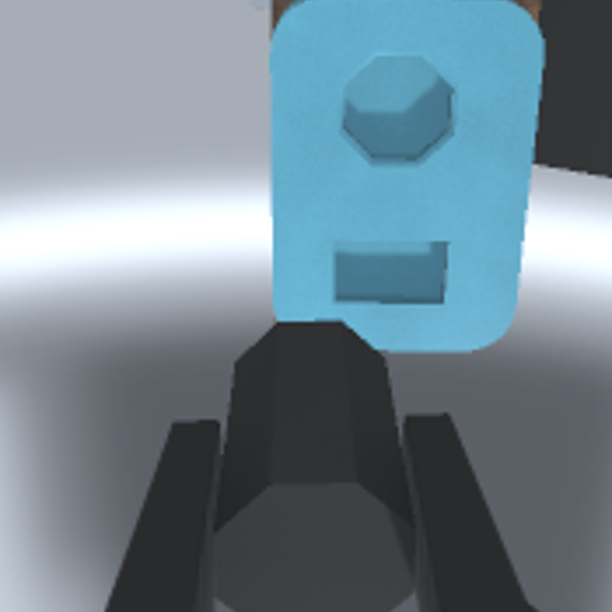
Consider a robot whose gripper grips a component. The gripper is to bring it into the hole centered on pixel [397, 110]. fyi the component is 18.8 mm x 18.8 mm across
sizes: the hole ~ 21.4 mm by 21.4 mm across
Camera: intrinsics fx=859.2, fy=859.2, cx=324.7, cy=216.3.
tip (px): x=311, y=386
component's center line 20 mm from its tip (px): x=313, y=492
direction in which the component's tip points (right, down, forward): [-0.03, -0.37, 0.93]
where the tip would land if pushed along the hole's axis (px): x=320, y=182
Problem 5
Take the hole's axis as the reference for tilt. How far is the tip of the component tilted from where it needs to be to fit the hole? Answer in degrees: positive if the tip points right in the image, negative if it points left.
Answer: -2°
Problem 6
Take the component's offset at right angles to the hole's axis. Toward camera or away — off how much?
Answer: 14.1 mm away from the camera.
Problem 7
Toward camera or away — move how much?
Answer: 14.1 mm toward the camera.
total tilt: 2°
